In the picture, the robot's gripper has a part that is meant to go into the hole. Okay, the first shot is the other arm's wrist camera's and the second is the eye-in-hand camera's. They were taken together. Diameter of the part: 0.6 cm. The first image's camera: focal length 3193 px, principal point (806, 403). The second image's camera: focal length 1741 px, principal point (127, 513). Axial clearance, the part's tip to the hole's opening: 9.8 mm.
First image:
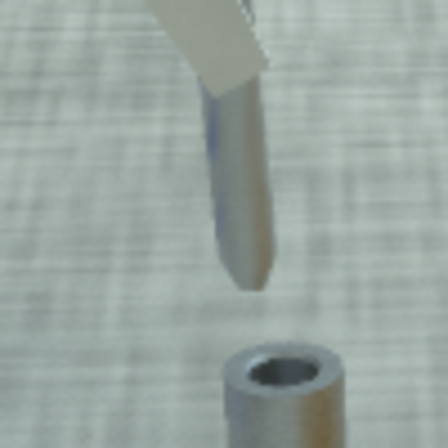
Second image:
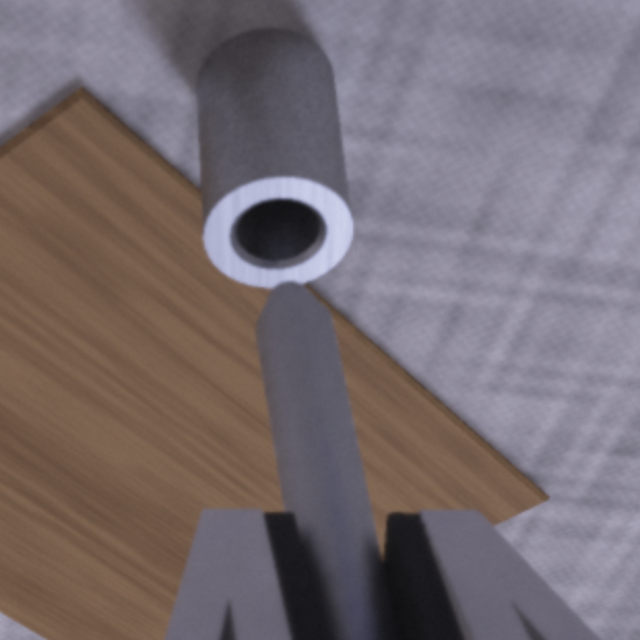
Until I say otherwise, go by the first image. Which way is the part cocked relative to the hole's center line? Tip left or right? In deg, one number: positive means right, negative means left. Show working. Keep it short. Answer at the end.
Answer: Tip at (251, 286)
20 mm back along its center line: (232, 100)
If it were straight, that would be at (241, 104)
The difference has a component of 9.1 px left
At about 10.28 px/mm, that's 9.1 / 10.28 = 0.9 mm
Its rear end leans asin(0.9 / 20) = 3° that way, so its tip points right
Final answer: +3
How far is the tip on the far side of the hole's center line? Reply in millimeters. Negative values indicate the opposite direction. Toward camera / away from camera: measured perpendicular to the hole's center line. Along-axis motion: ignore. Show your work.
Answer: The first image: tip at (251, 286), hole at (283, 368)
The second image: tip at (288, 294), hole at (278, 234)
Let g be the gap along the axis, d the offset away from the first image's camera, and s the offset to the right in the first image
s ≈ -2.7 mm
In the first image it looks 8.5 mm out along the axis: 0.89 g + 0.46 d = 8.5
In the second image it looks 0.3 mm across the axis (right is positive): 0.96 d - 0.27 s = 0.3
Solving: g = 9.8 mm, d = -0.4 mm
Final answer: -0.4
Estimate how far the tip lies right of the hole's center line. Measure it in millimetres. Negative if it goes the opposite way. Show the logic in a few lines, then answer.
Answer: Tip at (251, 286), hole at (283, 368)
Gap along the axis ≈ 9.8 mm
Pushed straight in, it lands at (256, 371)
Its miss has a component of 26.8 px left
Scale that way ≈ 9.83 px/mm
Offset = 26.8 / 9.83 = 2.7 mm
Final answer: -2.7
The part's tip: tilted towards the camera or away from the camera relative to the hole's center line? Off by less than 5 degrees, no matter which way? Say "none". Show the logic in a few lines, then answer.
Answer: If it were straight, the part would be seen about 64° from end-on
It's seen about 67° from end-on
Its rear end leans 67 - 64 = 3° away from the camera, so its tip points towards the camera
Final answer: none
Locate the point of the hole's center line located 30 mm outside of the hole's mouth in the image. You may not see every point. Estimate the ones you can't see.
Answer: (269, 99)
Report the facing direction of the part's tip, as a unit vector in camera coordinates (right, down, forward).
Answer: [0.02, 0.90, 0.43]
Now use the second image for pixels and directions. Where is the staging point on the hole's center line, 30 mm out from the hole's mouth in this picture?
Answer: (303, 520)
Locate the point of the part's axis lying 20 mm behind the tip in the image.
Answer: (323, 487)
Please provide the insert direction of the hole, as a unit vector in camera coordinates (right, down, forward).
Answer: [-0.01, -0.79, 0.61]
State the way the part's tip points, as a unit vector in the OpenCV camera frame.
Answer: [-0.07, -0.77, 0.64]
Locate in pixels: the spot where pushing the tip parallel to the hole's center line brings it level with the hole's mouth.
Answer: (280, 209)
